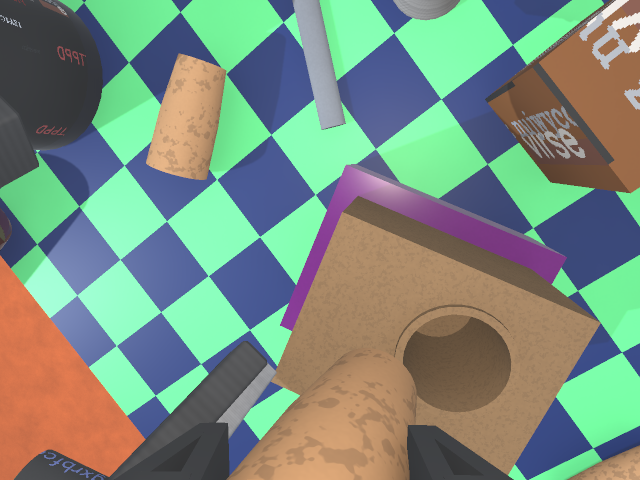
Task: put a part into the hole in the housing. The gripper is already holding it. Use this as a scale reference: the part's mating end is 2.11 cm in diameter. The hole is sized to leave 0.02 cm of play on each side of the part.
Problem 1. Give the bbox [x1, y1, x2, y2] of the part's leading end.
[330, 348, 416, 430]
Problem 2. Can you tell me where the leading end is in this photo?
(371,389)
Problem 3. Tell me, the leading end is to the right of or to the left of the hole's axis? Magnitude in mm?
17 mm left
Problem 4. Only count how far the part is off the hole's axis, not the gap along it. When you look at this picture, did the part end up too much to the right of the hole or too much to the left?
left
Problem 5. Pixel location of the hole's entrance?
(455,364)
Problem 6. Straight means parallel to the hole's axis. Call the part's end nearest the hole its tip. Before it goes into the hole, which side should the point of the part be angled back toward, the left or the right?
It should be angled back toward the left.
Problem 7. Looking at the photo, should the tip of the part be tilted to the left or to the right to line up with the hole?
To the left.
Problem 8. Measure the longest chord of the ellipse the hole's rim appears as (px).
108
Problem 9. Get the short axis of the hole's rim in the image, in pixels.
97
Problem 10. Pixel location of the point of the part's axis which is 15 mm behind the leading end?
(350,436)
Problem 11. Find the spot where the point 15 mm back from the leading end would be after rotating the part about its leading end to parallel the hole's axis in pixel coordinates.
(367,438)
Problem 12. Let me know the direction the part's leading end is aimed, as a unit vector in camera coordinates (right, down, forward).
[0.34, -0.17, 0.92]
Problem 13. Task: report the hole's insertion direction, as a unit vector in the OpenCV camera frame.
[0.16, -0.18, 0.97]
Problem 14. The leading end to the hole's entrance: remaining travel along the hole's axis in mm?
9 mm
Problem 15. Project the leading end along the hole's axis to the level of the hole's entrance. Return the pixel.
(373,367)
